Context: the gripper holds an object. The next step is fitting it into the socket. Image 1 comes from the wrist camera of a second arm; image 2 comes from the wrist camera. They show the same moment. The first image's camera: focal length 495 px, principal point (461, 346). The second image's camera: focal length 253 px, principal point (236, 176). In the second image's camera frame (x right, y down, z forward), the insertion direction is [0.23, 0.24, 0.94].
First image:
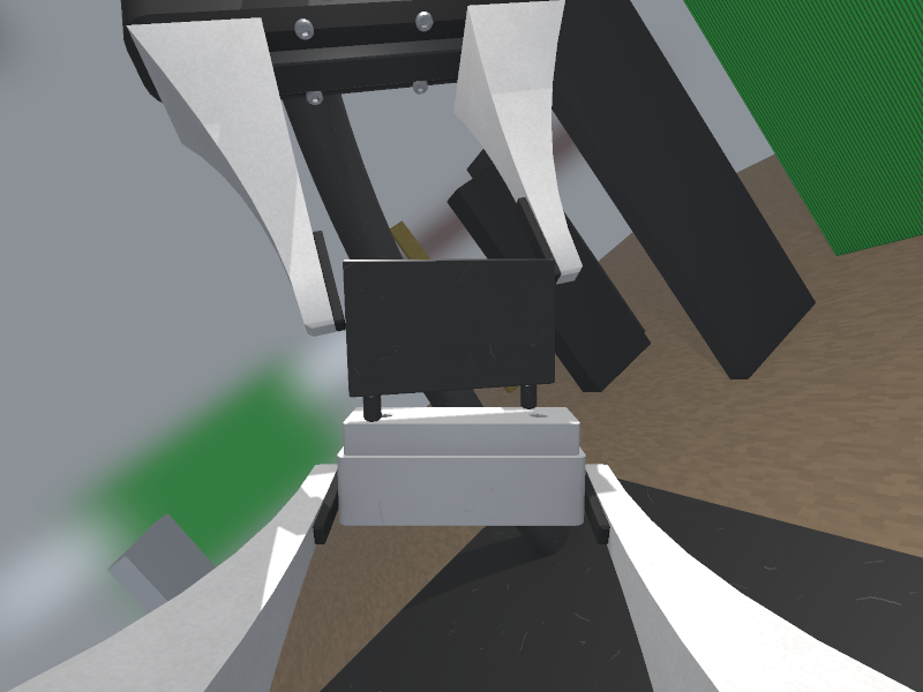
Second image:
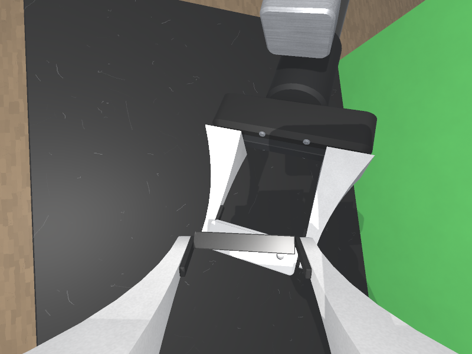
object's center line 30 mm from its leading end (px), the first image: (450, 288)
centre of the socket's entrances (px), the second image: (249, 245)
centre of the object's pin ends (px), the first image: (453, 413)
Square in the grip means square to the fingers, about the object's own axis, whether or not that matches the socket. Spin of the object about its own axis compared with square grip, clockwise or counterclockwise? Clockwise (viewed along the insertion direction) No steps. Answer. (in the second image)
clockwise
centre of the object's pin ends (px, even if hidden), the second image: (253, 241)
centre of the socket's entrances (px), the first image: (461, 414)
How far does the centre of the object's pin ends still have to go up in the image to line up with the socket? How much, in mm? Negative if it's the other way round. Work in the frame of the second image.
-3
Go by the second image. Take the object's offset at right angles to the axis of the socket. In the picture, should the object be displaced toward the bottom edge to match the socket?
Yes
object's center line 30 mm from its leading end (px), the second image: (244, 242)
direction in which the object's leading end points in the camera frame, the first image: [0.02, 0.99, 0.11]
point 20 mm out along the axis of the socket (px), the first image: (461, 334)
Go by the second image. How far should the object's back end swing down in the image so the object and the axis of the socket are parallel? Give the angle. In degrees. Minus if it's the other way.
0
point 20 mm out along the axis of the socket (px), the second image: (242, 246)
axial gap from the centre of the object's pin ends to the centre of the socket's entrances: 1 mm
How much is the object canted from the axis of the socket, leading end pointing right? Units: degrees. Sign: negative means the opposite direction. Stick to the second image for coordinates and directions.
-1
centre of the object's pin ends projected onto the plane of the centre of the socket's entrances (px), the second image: (253, 241)
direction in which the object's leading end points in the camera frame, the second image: [0.21, 0.24, 0.95]
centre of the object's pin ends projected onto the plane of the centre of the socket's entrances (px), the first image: (453, 418)
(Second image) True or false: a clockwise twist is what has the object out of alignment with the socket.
False
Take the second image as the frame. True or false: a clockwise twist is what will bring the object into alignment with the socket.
True
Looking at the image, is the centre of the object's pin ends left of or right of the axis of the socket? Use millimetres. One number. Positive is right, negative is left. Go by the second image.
3
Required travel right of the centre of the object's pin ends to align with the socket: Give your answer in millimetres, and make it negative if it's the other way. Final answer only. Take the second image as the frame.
-3
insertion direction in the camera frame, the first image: [0.00, 0.99, 0.11]
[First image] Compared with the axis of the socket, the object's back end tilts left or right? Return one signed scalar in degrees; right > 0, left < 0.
-1
